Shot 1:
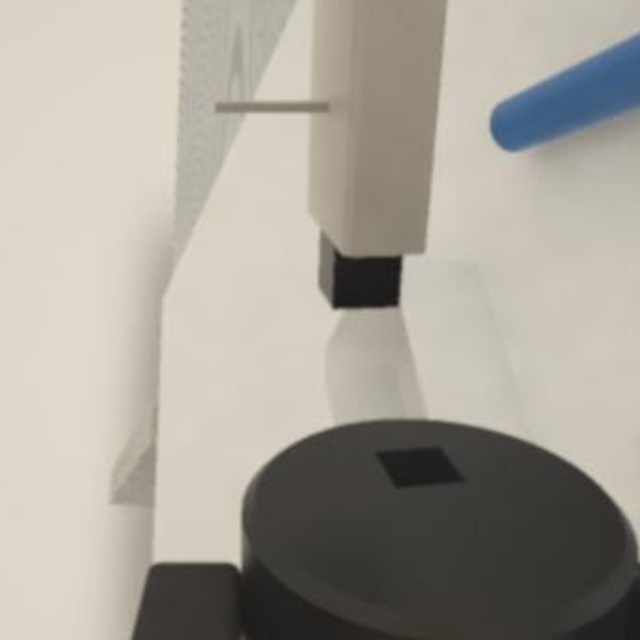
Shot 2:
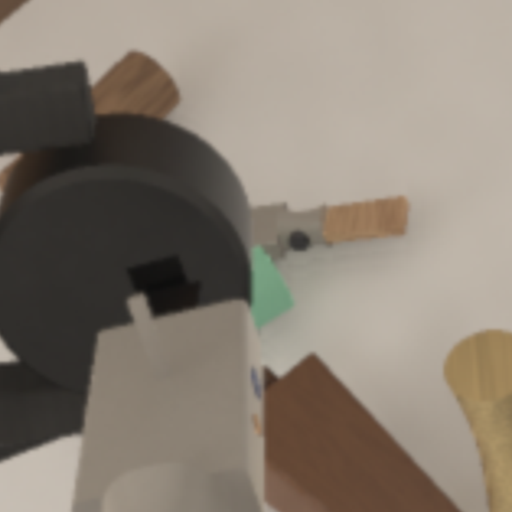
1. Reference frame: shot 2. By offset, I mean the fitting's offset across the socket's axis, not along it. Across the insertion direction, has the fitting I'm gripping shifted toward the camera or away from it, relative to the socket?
It has shifted toward the camera.

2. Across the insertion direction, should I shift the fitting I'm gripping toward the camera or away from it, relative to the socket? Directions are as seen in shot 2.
I should shift it away from the camera.

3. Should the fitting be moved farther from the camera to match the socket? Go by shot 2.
Yes

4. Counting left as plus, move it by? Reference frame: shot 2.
3 mm

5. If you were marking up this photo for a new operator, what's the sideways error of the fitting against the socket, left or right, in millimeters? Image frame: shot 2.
Right, 3 mm
